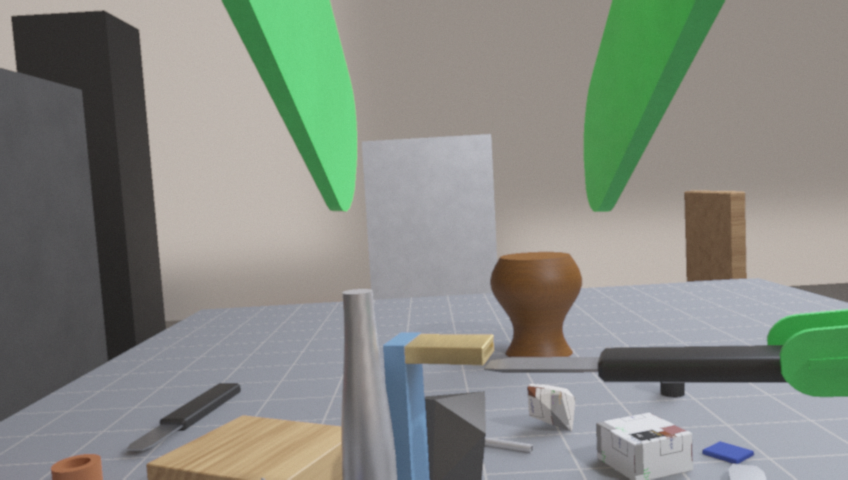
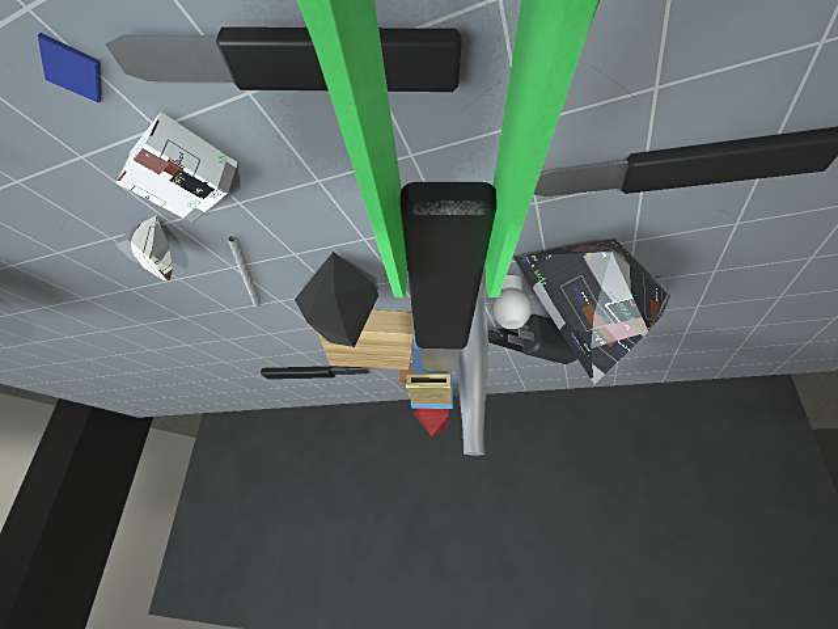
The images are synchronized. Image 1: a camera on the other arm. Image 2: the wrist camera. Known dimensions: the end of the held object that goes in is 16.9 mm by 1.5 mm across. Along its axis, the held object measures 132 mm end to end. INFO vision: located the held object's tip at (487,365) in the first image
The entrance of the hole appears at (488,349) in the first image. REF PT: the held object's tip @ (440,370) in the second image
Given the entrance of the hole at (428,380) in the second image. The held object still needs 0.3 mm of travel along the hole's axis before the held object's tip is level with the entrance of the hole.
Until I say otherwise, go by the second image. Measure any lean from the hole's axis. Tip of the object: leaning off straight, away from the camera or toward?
Away
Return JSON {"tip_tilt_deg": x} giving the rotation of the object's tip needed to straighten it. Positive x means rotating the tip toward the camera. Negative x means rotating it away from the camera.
{"tip_tilt_deg": 3}
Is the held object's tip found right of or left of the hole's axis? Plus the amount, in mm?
6 mm right
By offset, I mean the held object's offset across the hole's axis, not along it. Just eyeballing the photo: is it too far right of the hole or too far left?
It's too far right.
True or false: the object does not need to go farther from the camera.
True
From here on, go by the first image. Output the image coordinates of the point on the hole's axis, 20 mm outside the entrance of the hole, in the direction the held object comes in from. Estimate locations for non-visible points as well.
(538,350)
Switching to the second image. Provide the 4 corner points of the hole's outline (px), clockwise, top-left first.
(411,377), (446,377), (446,382), (410,382)
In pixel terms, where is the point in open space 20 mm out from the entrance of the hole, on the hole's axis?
(426,366)
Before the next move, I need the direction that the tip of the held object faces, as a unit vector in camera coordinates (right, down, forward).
[0.03, 0.42, 0.91]
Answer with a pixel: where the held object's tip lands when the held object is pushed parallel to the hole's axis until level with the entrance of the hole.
(440,370)
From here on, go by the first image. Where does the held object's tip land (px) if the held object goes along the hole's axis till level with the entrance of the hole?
(486,365)
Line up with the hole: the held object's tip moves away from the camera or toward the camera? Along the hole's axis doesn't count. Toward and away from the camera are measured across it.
away
